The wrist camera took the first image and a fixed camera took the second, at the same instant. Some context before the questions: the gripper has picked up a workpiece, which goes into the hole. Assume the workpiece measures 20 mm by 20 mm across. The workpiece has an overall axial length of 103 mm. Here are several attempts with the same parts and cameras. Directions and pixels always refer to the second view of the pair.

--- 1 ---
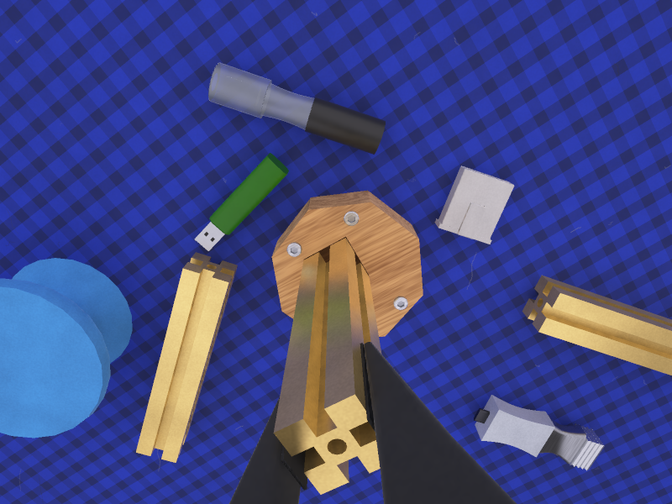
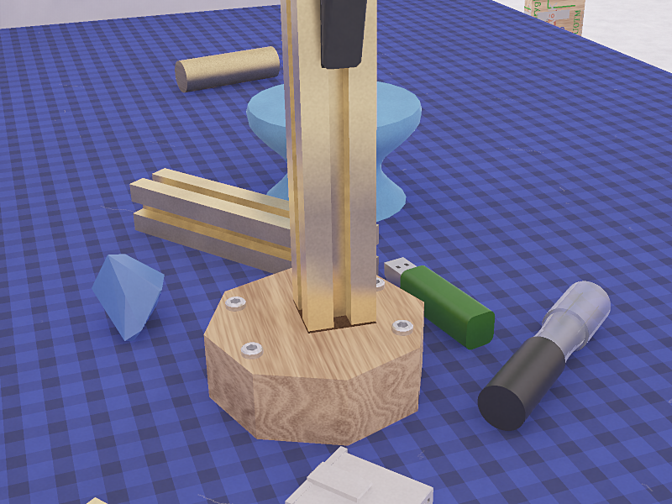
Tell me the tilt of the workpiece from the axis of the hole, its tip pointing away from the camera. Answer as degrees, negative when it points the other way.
0

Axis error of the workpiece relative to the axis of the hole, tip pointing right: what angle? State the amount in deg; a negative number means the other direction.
0

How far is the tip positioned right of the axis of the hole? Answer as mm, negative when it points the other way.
0.0

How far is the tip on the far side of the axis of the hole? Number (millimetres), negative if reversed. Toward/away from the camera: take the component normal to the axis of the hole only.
0.0

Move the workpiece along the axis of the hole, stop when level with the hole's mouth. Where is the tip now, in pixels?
(333, 311)

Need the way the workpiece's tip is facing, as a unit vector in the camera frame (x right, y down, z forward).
[0.02, 0.89, 0.45]

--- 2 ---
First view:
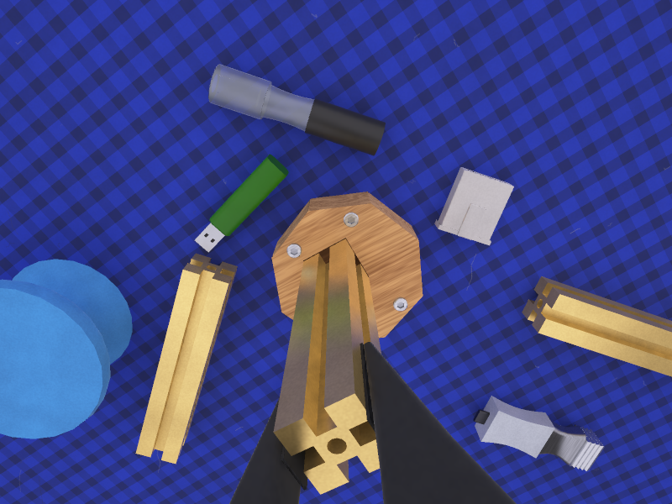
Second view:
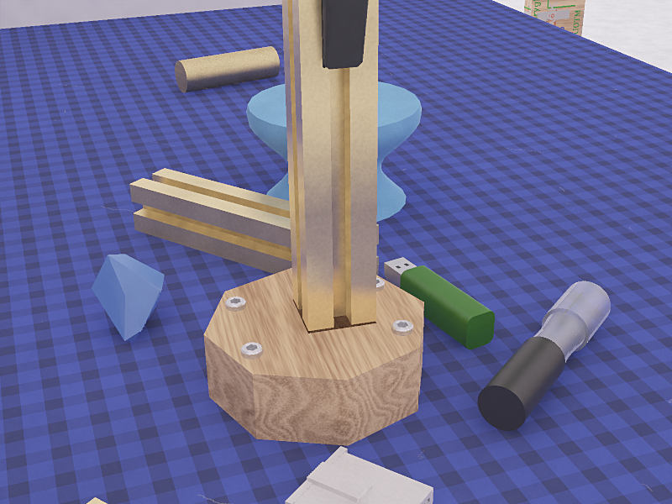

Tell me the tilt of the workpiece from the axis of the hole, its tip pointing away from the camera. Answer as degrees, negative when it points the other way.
0

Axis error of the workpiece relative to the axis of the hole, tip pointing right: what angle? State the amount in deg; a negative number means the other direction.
0

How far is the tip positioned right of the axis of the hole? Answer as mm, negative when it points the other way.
0.0

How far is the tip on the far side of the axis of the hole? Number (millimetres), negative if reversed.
0.0

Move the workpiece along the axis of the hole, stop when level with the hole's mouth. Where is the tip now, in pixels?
(333, 311)

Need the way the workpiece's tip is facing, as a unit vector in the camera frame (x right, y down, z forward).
[0.01, 0.89, 0.45]

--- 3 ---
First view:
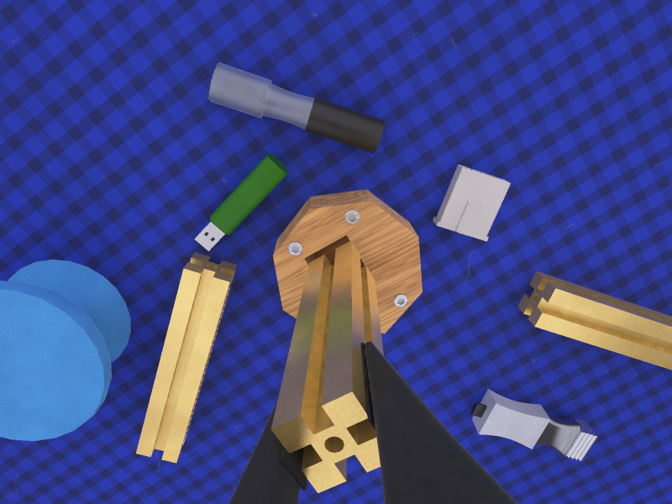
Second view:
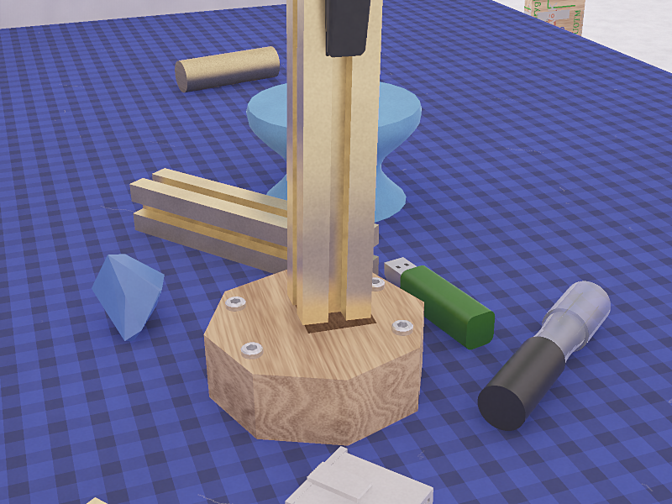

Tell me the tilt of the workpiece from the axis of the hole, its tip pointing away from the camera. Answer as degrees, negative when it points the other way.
-3

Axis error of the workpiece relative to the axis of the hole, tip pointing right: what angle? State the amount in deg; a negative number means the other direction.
-2

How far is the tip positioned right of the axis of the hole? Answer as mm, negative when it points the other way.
-1.6

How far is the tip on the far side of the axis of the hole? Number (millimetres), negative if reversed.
-1.6

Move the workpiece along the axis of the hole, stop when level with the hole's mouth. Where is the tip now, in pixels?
(328, 313)

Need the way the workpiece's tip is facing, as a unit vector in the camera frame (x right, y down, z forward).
[-0.02, 0.92, 0.40]

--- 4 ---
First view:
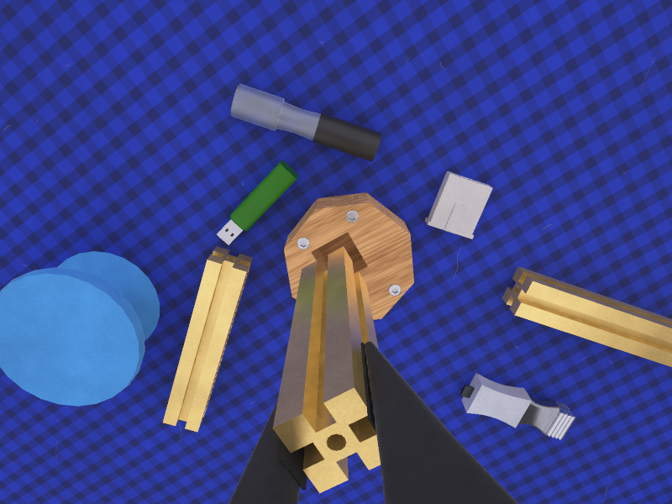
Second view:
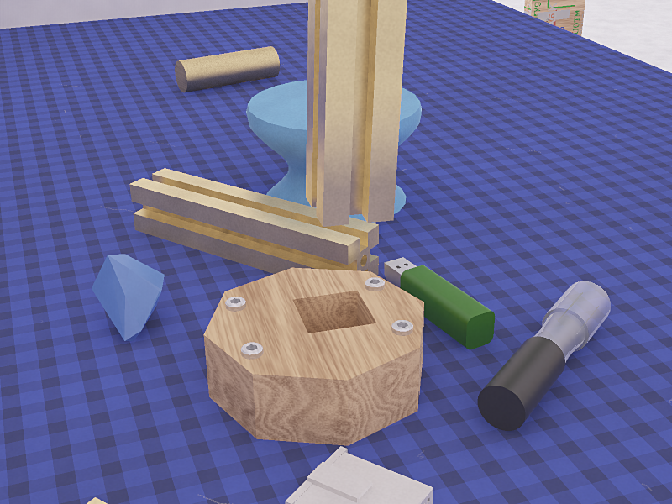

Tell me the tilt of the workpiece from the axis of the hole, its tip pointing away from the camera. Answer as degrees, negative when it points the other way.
1

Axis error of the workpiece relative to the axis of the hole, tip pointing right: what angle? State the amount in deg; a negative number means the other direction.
-2

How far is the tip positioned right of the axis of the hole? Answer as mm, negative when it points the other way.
4.6

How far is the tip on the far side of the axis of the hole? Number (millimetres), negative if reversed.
1.2

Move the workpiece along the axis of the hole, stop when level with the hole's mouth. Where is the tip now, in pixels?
(349, 308)

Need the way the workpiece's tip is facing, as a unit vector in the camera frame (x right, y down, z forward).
[-0.03, 0.89, 0.46]

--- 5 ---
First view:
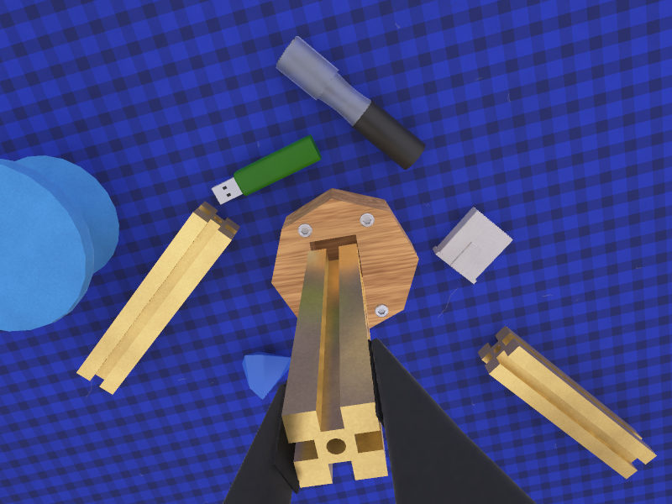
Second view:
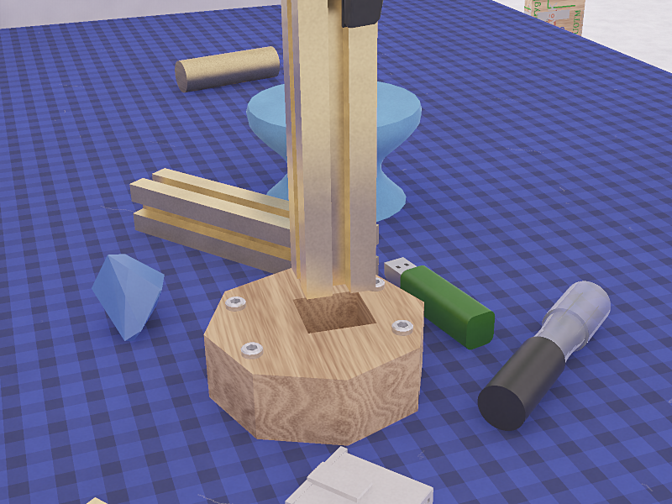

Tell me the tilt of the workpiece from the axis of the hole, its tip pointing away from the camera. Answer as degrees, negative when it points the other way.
0

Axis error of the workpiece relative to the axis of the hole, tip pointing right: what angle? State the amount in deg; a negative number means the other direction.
0

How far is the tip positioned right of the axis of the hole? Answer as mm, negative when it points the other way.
-0.2

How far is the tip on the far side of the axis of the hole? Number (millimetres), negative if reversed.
0.0

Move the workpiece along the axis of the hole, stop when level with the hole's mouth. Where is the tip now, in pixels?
(333, 311)

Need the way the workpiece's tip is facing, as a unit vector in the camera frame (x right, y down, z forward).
[0.01, 0.89, 0.45]
